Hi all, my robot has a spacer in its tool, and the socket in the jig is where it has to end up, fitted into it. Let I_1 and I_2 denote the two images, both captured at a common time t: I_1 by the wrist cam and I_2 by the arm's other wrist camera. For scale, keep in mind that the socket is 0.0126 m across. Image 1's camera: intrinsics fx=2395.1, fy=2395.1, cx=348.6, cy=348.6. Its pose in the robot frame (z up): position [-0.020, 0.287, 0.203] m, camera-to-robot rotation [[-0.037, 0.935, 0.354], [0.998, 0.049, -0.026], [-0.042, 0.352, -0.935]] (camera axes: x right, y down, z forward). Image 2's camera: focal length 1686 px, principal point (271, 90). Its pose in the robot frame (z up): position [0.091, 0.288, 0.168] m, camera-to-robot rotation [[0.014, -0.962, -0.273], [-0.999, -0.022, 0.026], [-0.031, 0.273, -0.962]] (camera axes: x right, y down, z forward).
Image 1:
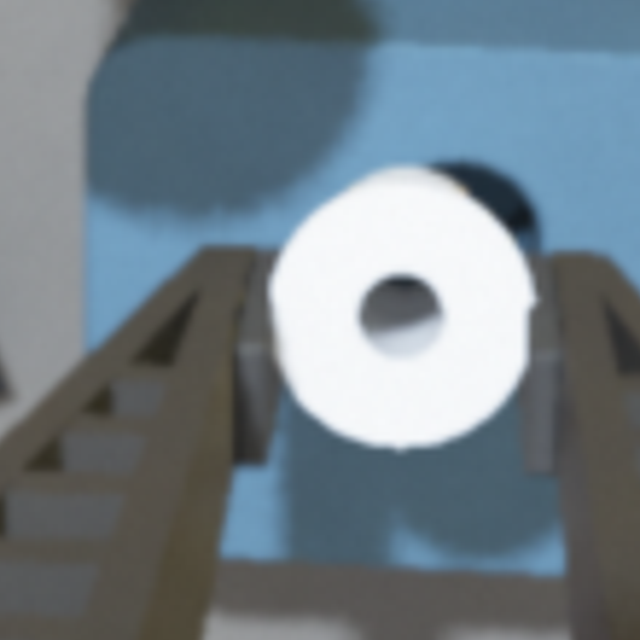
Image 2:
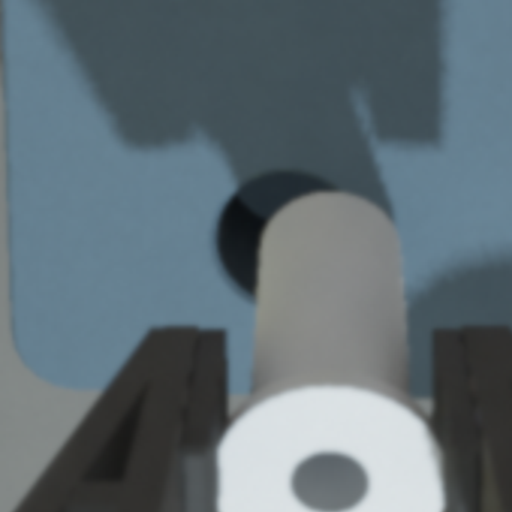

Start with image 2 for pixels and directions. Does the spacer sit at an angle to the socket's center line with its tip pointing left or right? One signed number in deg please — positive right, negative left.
0
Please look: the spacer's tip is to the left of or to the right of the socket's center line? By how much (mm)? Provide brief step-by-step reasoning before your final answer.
Tip at (330, 253), socket at (285, 240)
Gap along the axis ≈ 2.4 mm
Pushed straight in, it lands at (330, 243)
Its miss has a component of 45.2 px right
Scale that way ≈ 11.26 px/mm
Offset = 45.2 / 11.26 = 4.0 mm
Answer: right, 4.0 mm
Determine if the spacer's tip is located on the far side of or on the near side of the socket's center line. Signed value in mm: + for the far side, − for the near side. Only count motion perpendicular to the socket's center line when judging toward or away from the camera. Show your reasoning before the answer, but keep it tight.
Image 2: tip at (330, 253), socket at (285, 240)
Image 1: tip at (406, 249), socket at (458, 243)
Let g be the gap along the axis, d the offset away from image 2's camera, and s the offset to the right in image 2
s ≈ 4.0 mm
In image 2 it looks 0.8 mm out along the axis: 0.36 g + 0.93 d - 0.03 s = 0.8
In image 1 it looks 0.4 mm out along the axis: 0.31 g - 0.95 d - 0.06 s = 0.4
Solving: g = 2.3 mm, d = 0.1 mm
Answer: 0.1
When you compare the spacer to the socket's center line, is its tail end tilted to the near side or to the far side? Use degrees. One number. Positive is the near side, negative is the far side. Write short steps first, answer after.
Tip at (330, 253)
30 mm back along its center line: (329, 475)
If it were straight, that would be at (332, 409)
The difference has a component of 69.2 px to the far side
At about 12.77 px/mm, that's 69.2 / 12.77 = 5.4 mm
Its tail end leans asin(5.4 / 30) = 10° that way, so its tip points to the near side
Answer: -10
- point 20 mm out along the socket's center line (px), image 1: (459, 334)
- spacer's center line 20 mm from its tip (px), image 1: (403, 289)
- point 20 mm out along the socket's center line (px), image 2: (279, 333)
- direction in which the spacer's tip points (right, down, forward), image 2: [0.03, -0.44, 0.90]
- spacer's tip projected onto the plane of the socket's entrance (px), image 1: (406, 239)
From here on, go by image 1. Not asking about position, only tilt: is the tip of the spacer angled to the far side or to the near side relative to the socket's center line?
far side
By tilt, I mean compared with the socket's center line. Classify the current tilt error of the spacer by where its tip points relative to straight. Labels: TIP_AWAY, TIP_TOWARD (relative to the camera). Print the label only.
TIP_AWAY
